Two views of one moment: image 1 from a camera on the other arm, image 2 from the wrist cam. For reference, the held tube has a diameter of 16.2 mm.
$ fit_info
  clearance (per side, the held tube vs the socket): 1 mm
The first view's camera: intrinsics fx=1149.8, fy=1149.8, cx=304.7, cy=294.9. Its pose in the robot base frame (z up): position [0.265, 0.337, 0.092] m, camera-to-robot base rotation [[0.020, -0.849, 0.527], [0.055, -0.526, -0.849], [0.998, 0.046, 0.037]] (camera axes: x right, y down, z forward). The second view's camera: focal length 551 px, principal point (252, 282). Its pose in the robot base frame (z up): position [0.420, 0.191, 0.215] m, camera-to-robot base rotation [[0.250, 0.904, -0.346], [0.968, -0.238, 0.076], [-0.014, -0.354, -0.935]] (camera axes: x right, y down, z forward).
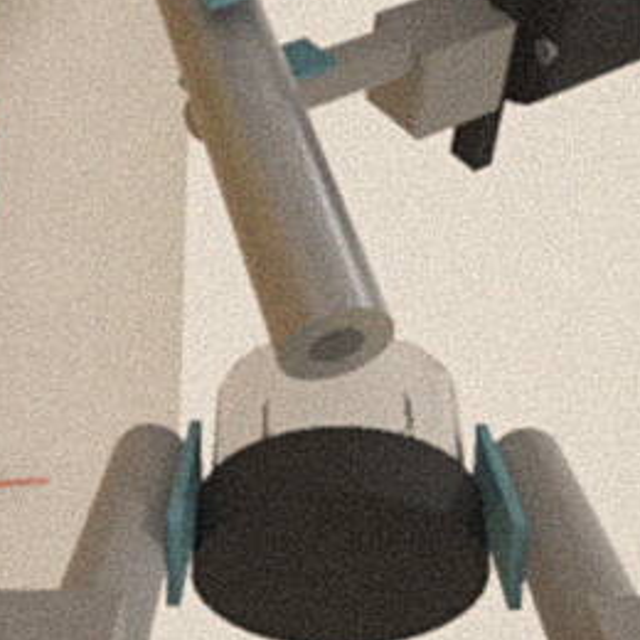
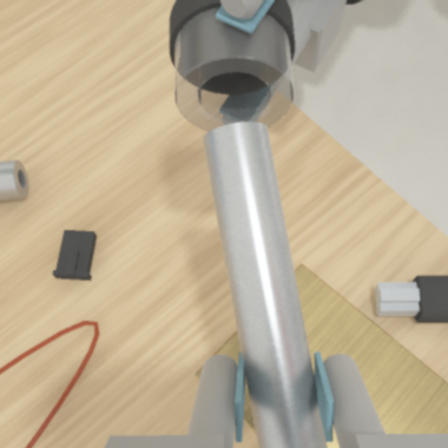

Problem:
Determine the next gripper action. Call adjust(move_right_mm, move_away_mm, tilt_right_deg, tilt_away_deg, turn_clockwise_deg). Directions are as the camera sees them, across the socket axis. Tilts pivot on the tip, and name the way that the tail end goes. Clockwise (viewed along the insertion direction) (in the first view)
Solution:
adjust(-0.1, -0.2, 17, 9, 0)
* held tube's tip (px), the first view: (336, 345)
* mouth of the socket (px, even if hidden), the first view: (337, 406)
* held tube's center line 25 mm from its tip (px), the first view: (283, 202)
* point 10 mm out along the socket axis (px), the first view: (336, 345)
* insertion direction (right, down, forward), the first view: [-0.01, 0.73, -0.69]
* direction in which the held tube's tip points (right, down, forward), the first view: [0.29, 0.79, -0.54]
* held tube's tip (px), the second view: (235, 134)
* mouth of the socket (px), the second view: (234, 100)
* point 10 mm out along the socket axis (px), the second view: (236, 133)
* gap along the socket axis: 10.2 mm
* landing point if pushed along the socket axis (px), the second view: (233, 100)
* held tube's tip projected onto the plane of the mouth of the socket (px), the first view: (337, 407)
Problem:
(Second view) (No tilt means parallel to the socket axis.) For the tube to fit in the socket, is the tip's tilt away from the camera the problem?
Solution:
No
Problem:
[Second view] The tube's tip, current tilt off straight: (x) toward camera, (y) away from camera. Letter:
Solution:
x
